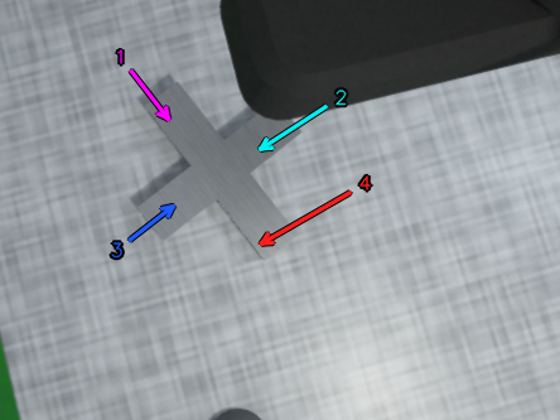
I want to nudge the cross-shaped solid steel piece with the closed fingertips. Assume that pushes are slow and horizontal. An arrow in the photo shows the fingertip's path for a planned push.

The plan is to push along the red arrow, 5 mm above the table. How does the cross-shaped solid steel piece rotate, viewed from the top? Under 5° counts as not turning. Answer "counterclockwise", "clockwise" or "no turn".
clockwise
